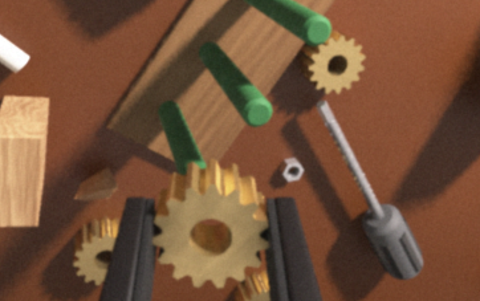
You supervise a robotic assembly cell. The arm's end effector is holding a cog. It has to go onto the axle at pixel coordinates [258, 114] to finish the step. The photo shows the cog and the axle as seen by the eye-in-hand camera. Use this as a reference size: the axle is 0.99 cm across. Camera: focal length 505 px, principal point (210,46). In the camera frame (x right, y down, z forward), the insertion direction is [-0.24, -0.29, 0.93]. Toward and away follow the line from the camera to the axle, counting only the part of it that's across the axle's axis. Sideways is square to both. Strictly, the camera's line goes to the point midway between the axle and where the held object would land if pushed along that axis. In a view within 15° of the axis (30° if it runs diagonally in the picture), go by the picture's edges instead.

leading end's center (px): (210,208)
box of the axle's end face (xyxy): [248, 104, 269, 124]
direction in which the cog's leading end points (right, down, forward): [0.00, -0.24, 0.97]
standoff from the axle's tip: 27.7 mm
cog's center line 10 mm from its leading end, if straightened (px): (220,232)
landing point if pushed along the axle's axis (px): (189,155)
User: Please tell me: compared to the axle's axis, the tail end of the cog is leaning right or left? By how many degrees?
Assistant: left, 10°
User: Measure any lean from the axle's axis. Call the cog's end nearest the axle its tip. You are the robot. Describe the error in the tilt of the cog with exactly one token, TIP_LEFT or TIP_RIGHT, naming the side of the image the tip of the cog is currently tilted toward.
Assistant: TIP_RIGHT
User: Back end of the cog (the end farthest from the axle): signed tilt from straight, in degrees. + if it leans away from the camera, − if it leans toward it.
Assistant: -10°
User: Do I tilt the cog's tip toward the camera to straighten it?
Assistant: Yes.
